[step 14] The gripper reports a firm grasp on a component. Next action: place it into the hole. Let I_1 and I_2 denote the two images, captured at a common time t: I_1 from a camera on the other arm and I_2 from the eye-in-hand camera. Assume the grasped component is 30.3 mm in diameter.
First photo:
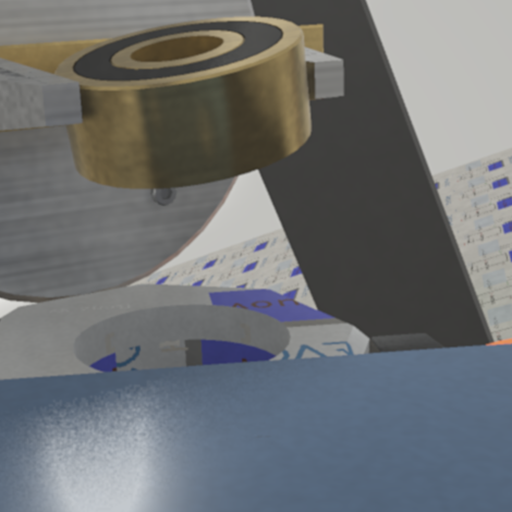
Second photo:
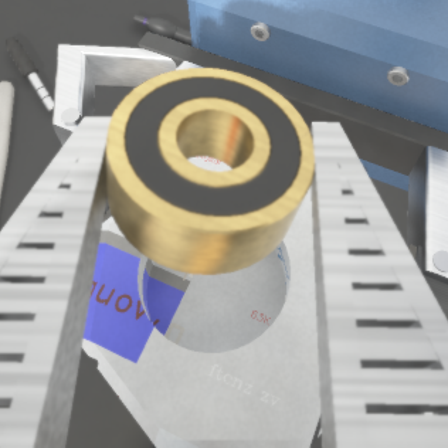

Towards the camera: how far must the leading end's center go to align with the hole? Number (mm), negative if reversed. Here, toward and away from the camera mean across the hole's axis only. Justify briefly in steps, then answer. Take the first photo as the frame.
The first photo: leading end at (190, 141), hole at (180, 337)
The second photo: leading end at (204, 185), hole at (214, 269)
Let g be the gap along the axis, d the offset away from the first photo's camera, and s the offset to the right in the first photo
s ≈ 2.8 mm
In the first photo it looks 24.9 mm out along the axis: 0.94 g + 0.34 d = 24.9
In the second photo it looks 13.1 mm out along the axis: 0.3 g - 0.78 d + 0.56 s = 13.1
Solving: g = 27.9 mm, d = -4.0 mm
Answer: -4.0
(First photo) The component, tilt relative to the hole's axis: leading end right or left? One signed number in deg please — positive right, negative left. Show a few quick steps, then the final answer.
Leading end at (190, 141)
10 mm back along its center line: (179, 64)
If it were straight, that would be at (186, 60)
The difference has a component of 7.9 px left
At about 8.11 px/mm, that's 7.9 / 8.11 = 1.0 mm
Its back end leans asin(1.0 / 10) = 6° that way, so its leading end points right
Answer: 6
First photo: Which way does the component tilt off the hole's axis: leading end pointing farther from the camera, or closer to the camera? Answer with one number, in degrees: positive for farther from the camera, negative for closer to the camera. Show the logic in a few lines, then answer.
If it were straight, the component would be seen about 83° from end-on
It's seen about 71° from end-on
Its back end leans 83 - 71 = 12° closer to the camera, so its leading end points farther from the camera
Answer: 12
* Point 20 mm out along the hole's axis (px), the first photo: (172, 198)
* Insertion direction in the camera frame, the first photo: [0.06, 0.96, 0.26]
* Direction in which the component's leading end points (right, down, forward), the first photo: [0.17, 0.88, 0.45]
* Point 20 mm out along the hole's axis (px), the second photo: (209, 233)
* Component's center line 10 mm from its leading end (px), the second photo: (213, 146)
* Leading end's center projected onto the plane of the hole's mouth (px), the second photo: (212, 245)
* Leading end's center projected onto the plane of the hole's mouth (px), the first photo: (201, 347)
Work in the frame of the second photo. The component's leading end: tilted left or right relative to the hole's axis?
Left
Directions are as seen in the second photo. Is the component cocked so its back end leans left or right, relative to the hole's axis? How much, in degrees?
12 degrees right
